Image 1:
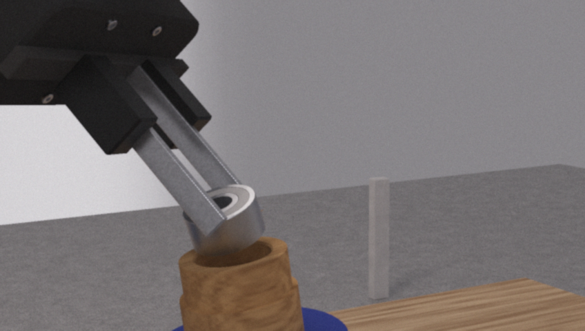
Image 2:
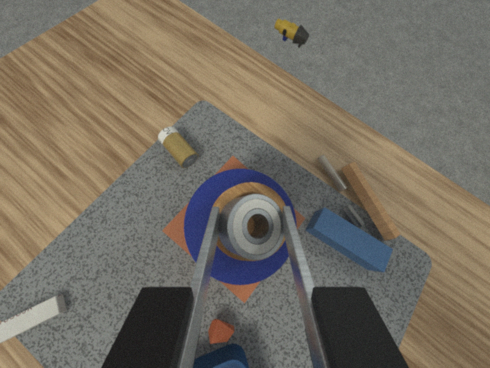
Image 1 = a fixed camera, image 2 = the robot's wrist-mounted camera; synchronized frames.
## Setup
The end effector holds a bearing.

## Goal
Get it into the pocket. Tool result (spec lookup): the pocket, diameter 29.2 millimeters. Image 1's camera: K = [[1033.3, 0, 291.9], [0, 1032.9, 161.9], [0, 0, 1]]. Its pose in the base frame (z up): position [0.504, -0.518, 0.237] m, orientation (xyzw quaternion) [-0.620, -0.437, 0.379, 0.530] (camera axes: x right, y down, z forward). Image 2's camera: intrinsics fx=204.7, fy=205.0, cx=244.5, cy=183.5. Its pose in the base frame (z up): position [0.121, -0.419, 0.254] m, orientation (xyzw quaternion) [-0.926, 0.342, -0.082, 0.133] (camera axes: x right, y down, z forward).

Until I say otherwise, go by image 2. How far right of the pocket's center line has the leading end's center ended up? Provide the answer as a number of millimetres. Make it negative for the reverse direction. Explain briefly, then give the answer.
Leading end at [244, 225], pocket at [252, 220]
Gap along the axis ≈ 5.6 mm
Pushed straight in, it lands at [243, 225]
Its miss has a component of 9.4 px left
Scale that way ≈ 1.86 px/mm
Offset = 9.4 / 1.86 = 5.1 mm
Final answer: -5.1
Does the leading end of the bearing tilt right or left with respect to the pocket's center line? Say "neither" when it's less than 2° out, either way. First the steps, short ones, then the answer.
Leading end at [244, 225]
10 mm back along its center line: [253, 225]
If it were straight, that would be at [248, 225]
The difference has a component of 5.5 px right
At about 2.16 px/mm, that's 5.5 / 2.16 = 2.5 mm
Its tail end leans asin(2.5 / 10) = 14° that way, so its leading end points left
Final answer: Left
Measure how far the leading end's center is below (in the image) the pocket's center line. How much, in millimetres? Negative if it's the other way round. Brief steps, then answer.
Leading end at [244, 225], pocket at [252, 220]
Gap along the axis ≈ 5.6 mm
Pushed straight in, it lands at [243, 225]
Its miss has a component of 5.6 px down in the image
Scale that way ≈ 1.92 px/mm
Offset = 5.6 / 1.92 = 2.9 mm
Final answer: 2.9
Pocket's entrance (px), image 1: [232, 253]
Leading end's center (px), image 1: [229, 235]
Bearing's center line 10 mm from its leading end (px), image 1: [221, 212]
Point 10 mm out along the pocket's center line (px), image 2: [256, 219]
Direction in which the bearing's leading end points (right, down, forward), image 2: [-0.41, 0.16, 0.90]
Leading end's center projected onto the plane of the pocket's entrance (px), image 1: [231, 249]
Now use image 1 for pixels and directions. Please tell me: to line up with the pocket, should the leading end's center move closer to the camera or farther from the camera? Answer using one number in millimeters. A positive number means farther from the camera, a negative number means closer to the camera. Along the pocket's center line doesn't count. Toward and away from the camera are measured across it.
-5.8
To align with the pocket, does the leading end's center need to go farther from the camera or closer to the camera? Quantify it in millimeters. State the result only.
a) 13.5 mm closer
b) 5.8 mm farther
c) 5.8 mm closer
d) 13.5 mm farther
c
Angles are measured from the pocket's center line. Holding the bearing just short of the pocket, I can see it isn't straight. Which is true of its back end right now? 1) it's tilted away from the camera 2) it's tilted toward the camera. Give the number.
2
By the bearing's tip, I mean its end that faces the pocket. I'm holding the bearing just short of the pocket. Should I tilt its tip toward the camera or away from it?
Toward the camera.
